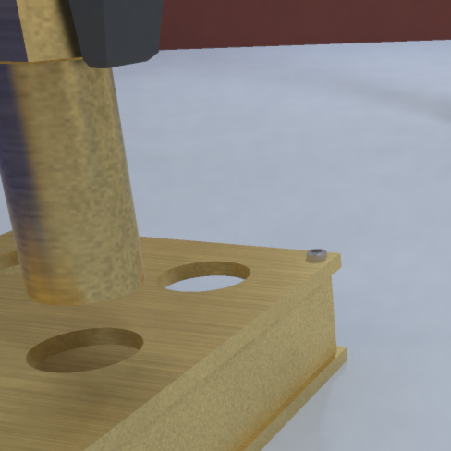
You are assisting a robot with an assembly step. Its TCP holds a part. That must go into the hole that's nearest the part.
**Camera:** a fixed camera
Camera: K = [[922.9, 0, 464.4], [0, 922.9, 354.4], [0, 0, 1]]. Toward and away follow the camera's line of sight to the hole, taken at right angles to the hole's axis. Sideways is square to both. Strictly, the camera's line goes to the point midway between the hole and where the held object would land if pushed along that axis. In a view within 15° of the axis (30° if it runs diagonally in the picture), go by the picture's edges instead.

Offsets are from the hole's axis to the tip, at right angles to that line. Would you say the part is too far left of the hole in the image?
No

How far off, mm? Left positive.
-3 mm

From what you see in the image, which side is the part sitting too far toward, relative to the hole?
The right
